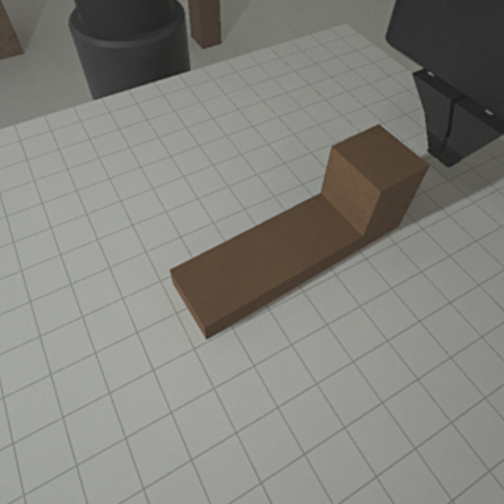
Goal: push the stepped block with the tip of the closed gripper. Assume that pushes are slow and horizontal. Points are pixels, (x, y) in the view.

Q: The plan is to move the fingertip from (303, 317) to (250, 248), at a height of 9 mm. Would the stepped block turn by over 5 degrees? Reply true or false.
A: true

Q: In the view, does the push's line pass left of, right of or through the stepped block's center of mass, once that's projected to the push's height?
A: Left of it

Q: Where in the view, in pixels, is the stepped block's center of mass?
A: (322, 221)

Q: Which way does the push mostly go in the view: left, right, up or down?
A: up
